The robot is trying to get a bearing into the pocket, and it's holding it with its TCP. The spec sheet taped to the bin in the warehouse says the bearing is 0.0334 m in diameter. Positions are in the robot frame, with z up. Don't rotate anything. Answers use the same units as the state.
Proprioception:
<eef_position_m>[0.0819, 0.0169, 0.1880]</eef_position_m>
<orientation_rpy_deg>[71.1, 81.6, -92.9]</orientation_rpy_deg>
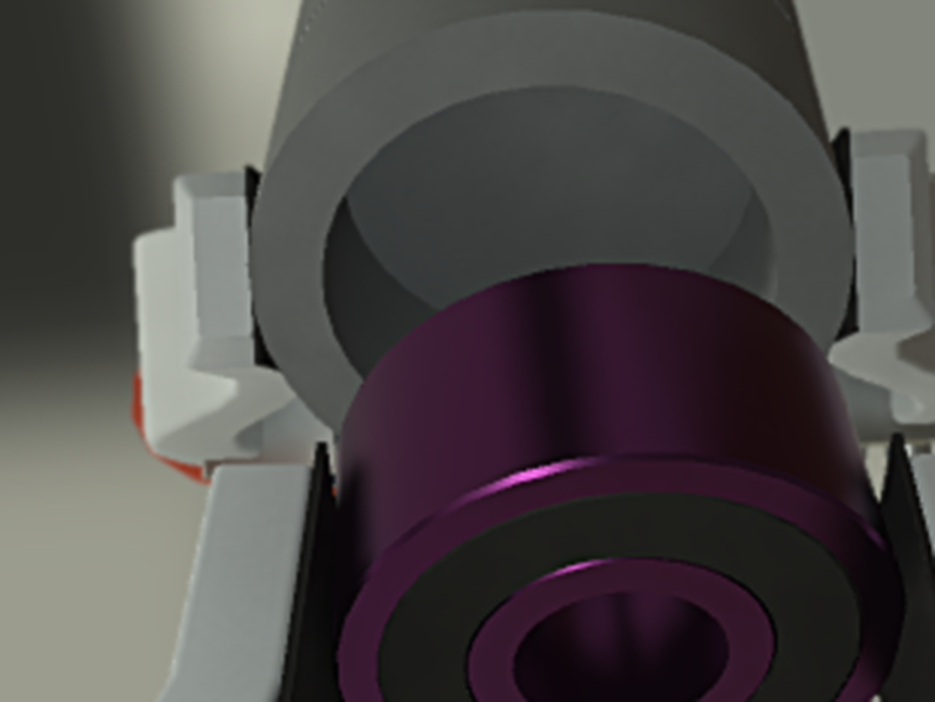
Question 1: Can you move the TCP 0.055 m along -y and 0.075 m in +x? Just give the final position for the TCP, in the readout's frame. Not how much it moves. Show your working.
Now at [0.0819, 0.0169, 0.1880]
Move by [0.0750, -0.0550, 0.0000]
x: 0.0819 + 0.0750 = 0.1569
y: 0.0169 - 0.0550 = -0.0381
z: 0.1880 + 0.0000 = 0.1880
Answer: [0.1569, -0.0381, 0.1880]
